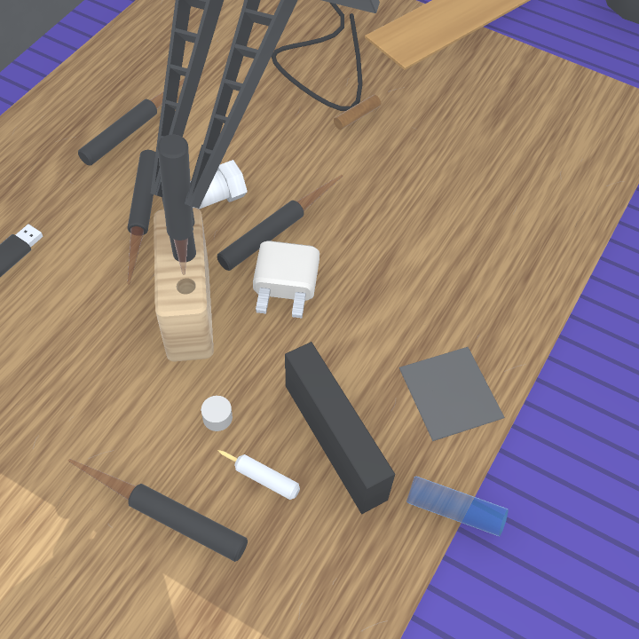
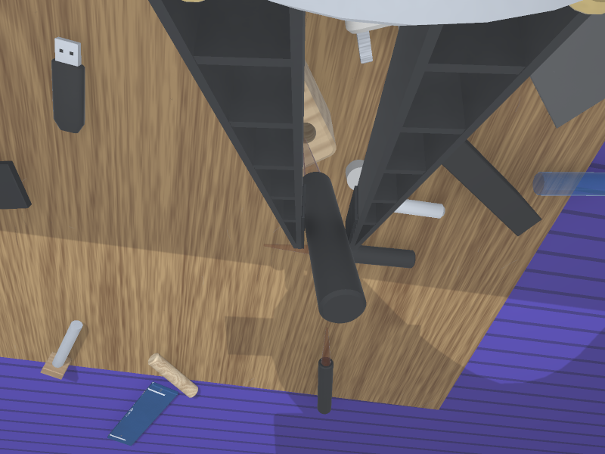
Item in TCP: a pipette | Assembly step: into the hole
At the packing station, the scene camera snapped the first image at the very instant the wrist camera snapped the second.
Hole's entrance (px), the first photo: [186, 286]
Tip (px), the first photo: [183, 273]
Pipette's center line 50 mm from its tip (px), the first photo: [179, 221]
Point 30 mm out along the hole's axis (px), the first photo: [180, 253]
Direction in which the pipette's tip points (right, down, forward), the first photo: [-0.10, 0.48, 0.87]
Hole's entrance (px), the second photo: [305, 133]
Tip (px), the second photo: [304, 139]
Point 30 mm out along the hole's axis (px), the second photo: [305, 158]
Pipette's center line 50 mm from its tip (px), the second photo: [317, 196]
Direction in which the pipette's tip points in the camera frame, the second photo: [-0.09, -0.59, 0.80]
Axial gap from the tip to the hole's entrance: 10.4 mm
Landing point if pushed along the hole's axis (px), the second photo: [304, 131]
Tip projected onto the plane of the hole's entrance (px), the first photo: [185, 284]

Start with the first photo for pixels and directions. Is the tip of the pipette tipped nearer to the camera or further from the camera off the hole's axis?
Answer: Further

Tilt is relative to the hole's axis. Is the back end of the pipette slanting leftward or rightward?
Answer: It slants rightward.

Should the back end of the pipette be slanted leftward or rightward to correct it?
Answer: It should be slanted leftward.

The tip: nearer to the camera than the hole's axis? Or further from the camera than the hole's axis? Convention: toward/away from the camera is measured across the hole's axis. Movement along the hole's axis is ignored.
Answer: Further

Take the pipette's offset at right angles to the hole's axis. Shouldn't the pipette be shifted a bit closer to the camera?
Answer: Yes

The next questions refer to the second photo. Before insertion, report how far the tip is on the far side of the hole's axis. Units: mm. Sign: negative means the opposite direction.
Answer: -0.9
